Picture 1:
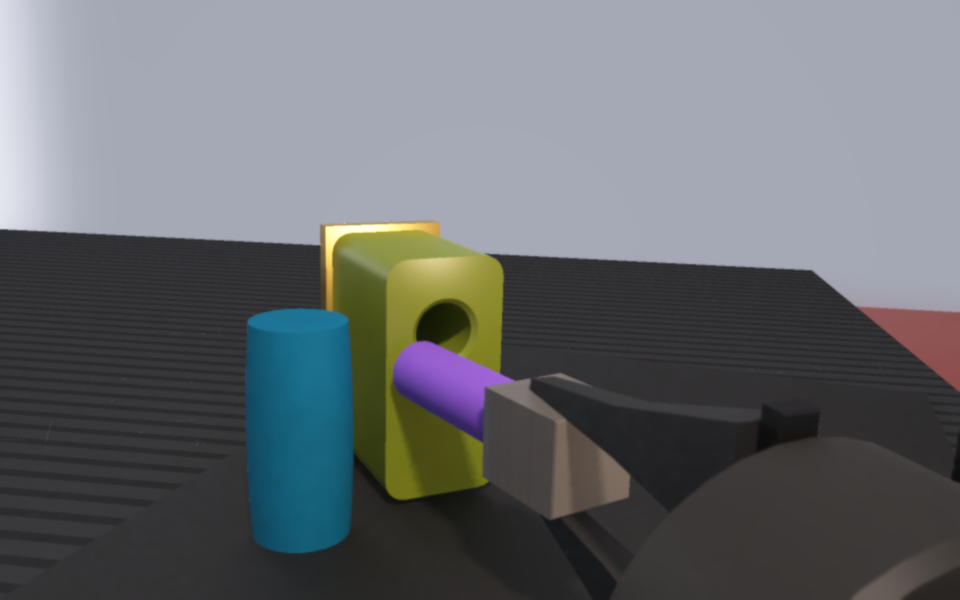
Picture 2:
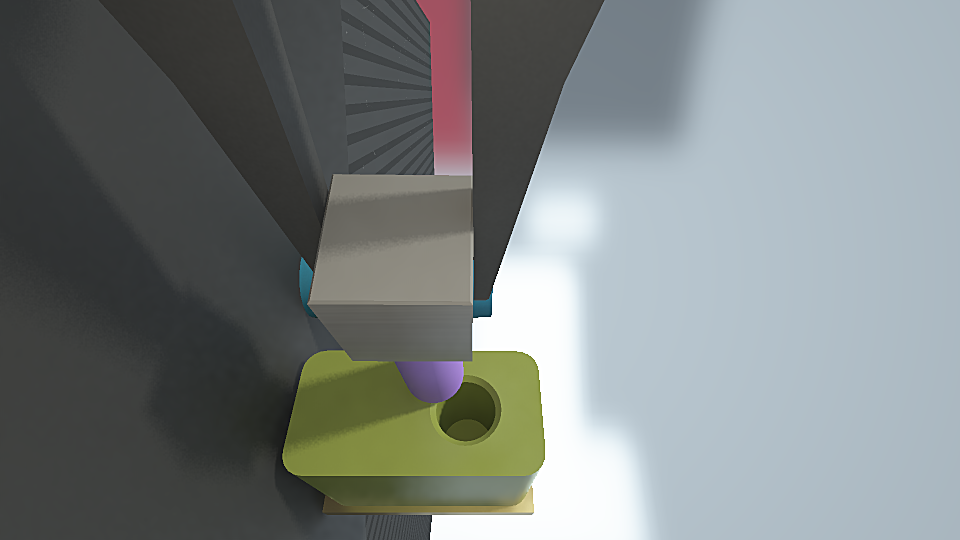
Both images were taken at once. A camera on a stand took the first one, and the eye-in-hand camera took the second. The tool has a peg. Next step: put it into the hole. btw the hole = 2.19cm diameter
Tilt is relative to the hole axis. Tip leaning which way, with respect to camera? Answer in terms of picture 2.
Away from the camera.

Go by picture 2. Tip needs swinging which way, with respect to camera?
Toward the camera.

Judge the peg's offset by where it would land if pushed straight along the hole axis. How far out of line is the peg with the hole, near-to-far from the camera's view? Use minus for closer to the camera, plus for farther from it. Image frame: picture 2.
+13.7 mm

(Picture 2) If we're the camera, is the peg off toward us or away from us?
away from us
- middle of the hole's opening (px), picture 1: (445, 333)
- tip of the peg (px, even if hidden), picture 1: (417, 369)
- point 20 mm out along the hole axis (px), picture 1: (469, 347)
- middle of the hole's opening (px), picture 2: (465, 408)
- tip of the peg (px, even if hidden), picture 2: (434, 374)
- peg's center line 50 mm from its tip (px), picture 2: (421, 327)
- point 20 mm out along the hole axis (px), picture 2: (464, 388)
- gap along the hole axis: 2.4 mm
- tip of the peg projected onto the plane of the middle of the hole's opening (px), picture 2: (435, 377)
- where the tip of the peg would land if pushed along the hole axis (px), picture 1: (414, 367)

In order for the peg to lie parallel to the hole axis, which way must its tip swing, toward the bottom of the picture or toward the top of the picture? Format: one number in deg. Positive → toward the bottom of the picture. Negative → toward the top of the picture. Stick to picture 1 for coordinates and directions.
0

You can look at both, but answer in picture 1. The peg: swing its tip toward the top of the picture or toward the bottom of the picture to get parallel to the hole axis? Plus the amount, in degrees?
0 degrees
